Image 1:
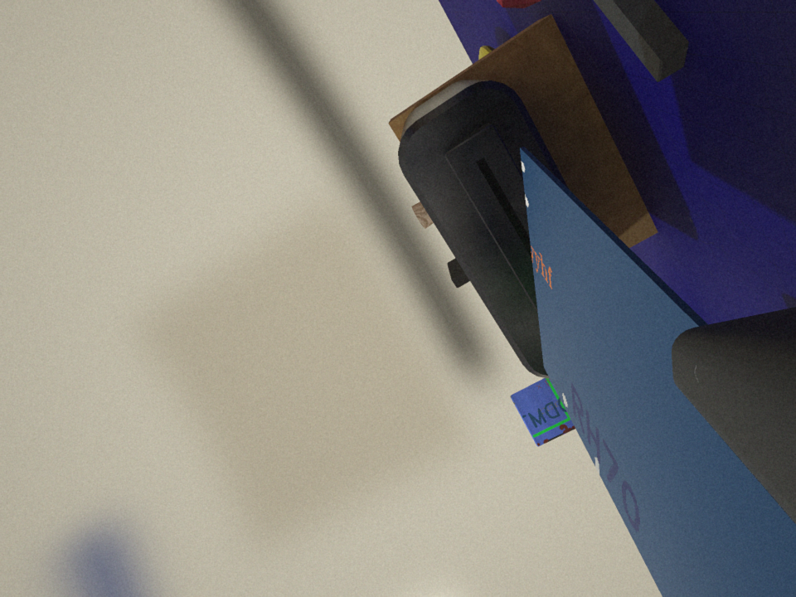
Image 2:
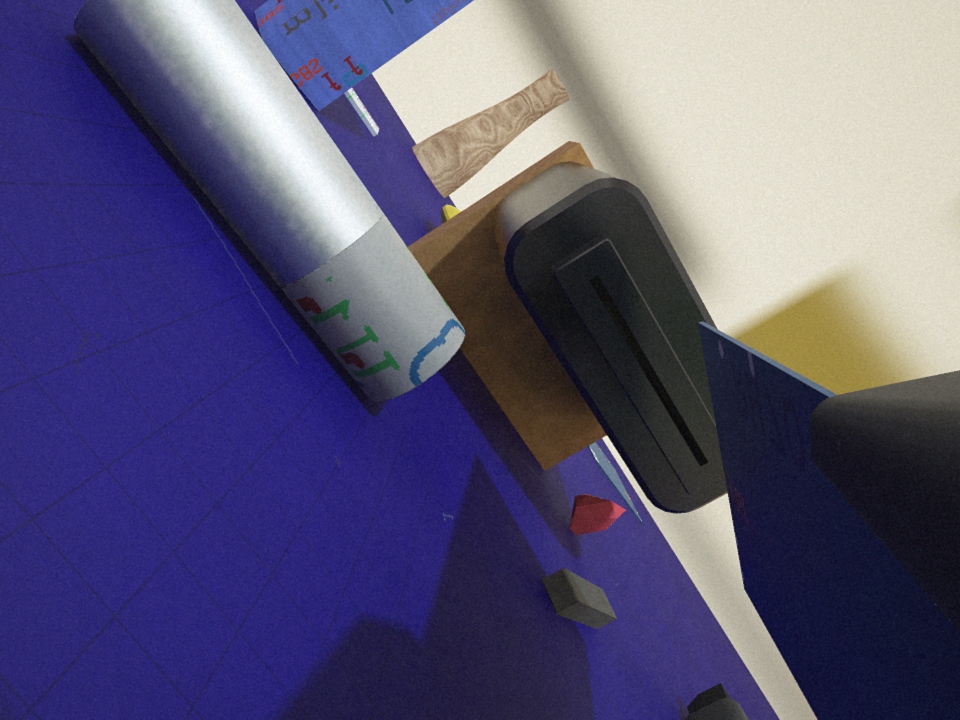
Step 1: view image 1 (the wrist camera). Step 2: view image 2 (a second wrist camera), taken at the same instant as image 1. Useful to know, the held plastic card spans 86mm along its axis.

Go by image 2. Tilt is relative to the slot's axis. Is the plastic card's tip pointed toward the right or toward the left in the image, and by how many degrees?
Toward the right, 7°

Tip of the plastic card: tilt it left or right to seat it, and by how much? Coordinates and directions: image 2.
Left by 7°

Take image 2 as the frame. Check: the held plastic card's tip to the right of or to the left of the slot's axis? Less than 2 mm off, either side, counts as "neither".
right

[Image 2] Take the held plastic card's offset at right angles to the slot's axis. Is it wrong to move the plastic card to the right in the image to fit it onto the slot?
Yes
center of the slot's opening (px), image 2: (651, 376)
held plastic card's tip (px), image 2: (724, 459)
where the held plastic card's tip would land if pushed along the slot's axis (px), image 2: (674, 394)
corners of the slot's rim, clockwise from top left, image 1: (476, 162), (484, 157), (580, 325), (572, 329)
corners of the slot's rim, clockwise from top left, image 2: (589, 281), (598, 275), (708, 461), (700, 466)
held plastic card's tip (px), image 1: (534, 269)
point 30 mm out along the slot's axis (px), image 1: (557, 287)
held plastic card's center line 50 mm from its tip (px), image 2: (832, 595)
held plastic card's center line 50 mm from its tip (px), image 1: (645, 438)

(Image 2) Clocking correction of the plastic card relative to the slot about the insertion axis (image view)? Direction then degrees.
CCW 20 deg

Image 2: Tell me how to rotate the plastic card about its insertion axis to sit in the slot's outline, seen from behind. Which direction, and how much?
Counterclockwise, 20 degrees
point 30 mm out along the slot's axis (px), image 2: (693, 432)

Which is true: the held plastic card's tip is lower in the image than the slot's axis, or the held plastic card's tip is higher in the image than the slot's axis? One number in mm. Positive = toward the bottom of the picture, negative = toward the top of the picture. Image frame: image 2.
+4.8
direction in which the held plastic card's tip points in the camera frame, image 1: [-0.09, -0.51, 0.86]

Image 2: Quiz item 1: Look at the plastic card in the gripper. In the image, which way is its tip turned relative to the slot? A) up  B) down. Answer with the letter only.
B

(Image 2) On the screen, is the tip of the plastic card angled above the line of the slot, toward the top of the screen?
No
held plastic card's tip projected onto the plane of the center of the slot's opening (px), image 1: (511, 230)
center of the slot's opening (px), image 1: (530, 248)

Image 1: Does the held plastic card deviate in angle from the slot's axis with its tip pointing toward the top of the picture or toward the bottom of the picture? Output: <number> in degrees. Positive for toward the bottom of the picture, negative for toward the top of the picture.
-9
